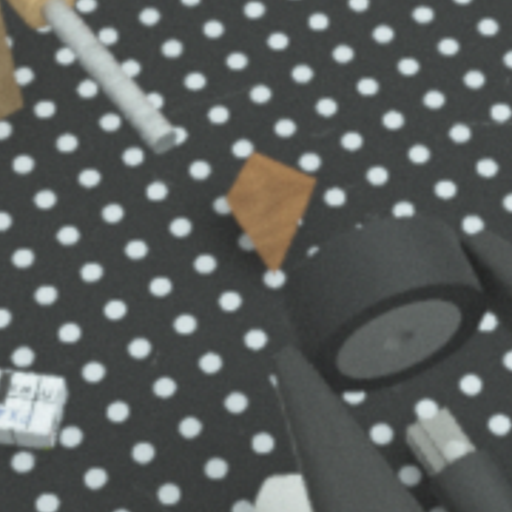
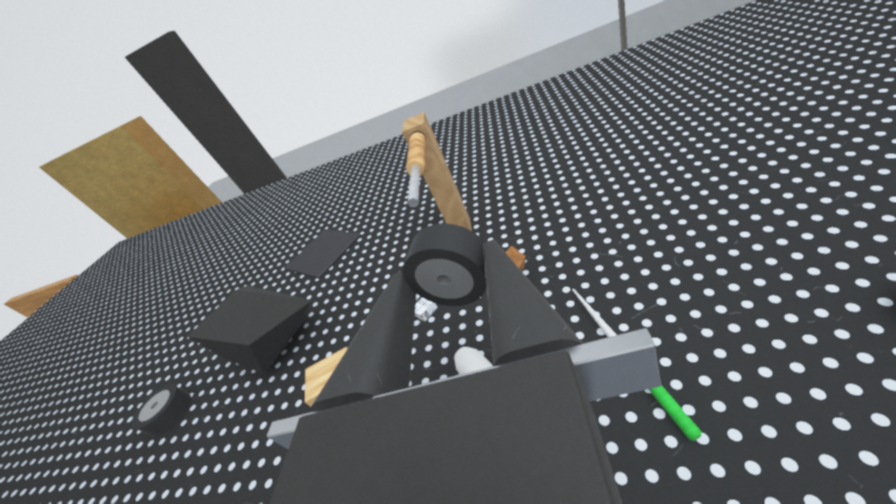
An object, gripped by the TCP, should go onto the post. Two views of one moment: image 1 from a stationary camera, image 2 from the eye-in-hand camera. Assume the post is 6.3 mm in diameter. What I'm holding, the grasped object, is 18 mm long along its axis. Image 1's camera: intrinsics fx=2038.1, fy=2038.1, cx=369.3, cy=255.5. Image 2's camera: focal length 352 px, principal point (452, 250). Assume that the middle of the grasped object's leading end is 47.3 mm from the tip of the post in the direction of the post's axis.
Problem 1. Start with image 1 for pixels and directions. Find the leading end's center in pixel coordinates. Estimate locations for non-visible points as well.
(366, 270)
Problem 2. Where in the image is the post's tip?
(165, 142)
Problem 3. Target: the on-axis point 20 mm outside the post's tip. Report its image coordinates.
(218, 204)
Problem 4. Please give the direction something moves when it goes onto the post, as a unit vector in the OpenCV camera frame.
[-0.60, -0.68, 0.42]
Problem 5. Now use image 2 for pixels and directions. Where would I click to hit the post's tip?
(413, 202)
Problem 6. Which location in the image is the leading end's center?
(450, 253)
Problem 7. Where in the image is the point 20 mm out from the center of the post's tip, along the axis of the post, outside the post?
(411, 221)
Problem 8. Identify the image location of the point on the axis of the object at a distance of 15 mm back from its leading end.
(445, 275)
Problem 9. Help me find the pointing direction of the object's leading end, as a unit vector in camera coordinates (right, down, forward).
[0.18, -0.69, 0.70]
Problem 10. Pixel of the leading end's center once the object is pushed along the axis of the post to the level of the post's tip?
(447, 204)
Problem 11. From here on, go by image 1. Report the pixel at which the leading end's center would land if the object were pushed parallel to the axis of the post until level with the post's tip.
(239, 124)
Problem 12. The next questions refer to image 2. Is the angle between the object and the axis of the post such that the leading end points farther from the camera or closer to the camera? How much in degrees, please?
Closer, 6.6°
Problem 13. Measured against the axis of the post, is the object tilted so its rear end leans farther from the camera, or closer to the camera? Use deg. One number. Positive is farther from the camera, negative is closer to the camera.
+6.6
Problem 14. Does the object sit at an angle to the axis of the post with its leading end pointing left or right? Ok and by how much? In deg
Right, 13.1°
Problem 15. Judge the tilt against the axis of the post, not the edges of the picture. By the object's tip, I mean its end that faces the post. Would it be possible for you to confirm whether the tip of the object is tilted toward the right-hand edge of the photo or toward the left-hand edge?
It is tilted toward the right-hand edge.
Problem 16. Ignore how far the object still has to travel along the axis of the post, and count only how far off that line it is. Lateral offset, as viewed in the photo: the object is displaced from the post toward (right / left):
Right
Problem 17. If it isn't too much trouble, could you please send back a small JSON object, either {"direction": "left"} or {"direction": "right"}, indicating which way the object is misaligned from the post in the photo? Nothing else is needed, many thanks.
{"direction": "right"}
